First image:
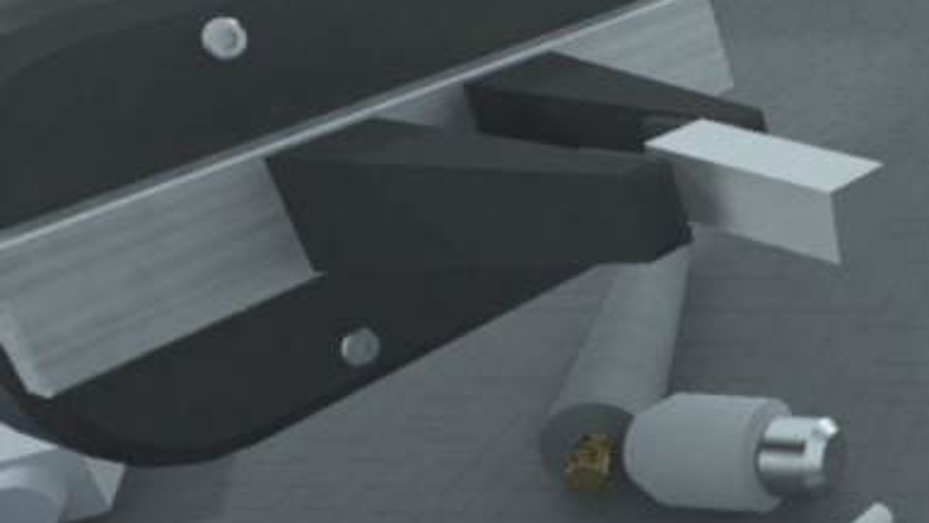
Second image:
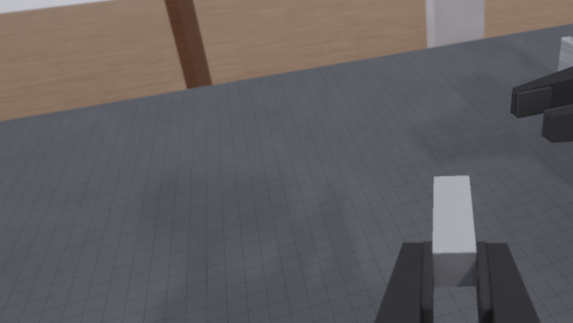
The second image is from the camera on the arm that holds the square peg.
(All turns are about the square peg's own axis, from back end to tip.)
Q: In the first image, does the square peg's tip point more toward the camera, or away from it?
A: toward

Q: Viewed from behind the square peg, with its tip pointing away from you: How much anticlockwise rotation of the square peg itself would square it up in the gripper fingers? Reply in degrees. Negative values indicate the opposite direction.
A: -1.5

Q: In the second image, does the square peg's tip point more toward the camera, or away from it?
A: away

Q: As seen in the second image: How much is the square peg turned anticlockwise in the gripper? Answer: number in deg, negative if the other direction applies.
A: 1.5
